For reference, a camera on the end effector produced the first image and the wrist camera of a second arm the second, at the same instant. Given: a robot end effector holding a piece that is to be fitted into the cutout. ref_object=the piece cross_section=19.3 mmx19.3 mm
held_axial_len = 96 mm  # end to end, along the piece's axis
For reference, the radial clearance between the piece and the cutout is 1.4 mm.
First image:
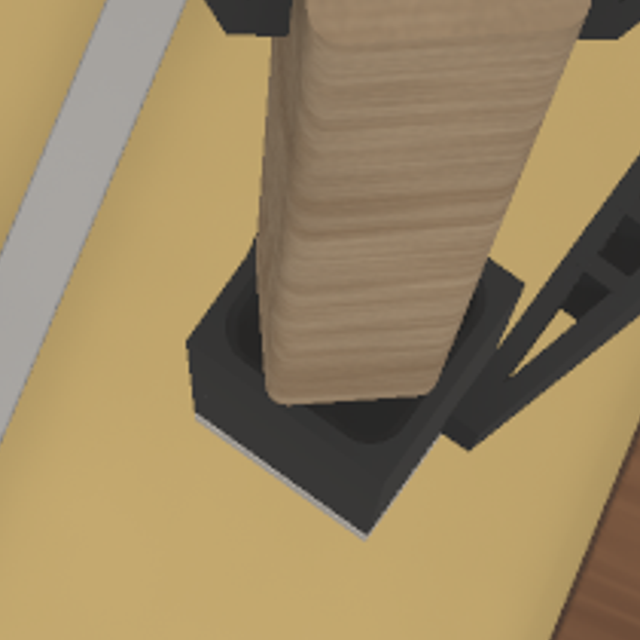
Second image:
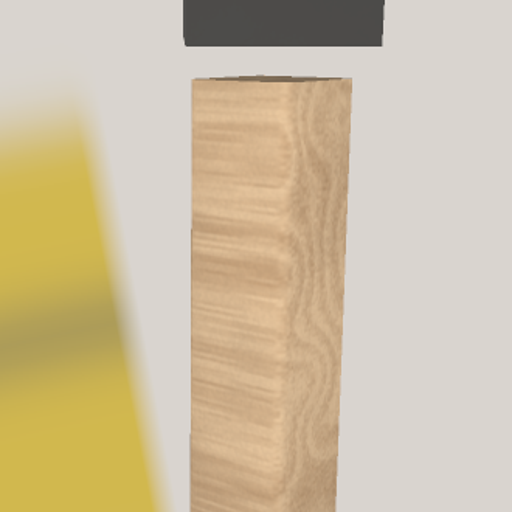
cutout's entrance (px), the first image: (355, 312)
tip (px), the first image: (346, 313)
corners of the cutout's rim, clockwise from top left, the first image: (333, 176), (490, 289), (378, 448), (221, 334)
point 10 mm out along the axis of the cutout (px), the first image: (360, 288)
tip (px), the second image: (272, 78)
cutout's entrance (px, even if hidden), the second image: (274, 41)
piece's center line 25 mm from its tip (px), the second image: (269, 236)
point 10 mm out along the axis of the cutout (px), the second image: (273, 107)
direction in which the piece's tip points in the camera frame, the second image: [0.00, -0.97, -0.24]
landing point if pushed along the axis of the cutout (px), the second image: (273, 40)
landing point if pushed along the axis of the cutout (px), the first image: (344, 327)
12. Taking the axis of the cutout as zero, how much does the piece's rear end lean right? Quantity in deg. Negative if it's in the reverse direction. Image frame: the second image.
0
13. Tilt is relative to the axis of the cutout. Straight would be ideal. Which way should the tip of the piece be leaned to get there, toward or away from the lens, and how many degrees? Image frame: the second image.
Toward the lens, 2°
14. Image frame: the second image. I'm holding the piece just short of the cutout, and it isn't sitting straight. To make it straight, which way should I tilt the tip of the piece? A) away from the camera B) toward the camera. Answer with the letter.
B
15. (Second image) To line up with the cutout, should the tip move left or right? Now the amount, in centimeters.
0.0 cm
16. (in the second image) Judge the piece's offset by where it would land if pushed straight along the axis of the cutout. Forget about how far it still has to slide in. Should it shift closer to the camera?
Yes
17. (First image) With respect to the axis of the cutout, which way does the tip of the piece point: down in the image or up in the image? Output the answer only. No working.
down
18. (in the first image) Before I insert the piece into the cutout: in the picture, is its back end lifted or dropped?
Lifted
